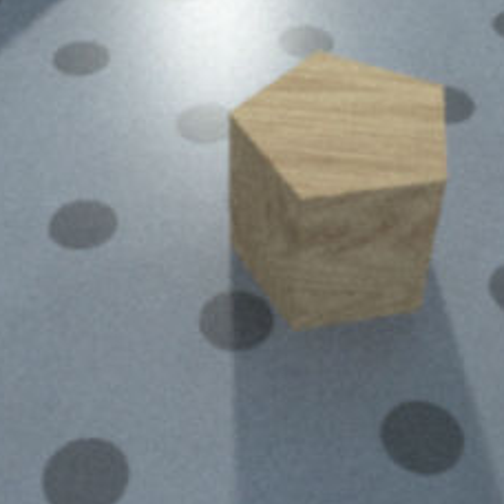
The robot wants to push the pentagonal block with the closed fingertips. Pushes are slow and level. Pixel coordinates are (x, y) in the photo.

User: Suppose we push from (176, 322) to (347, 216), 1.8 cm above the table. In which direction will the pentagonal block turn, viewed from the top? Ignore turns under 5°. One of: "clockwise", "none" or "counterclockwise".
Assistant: counterclockwise

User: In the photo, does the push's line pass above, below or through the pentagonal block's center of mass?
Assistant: Below it

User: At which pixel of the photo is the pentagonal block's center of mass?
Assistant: (340, 191)
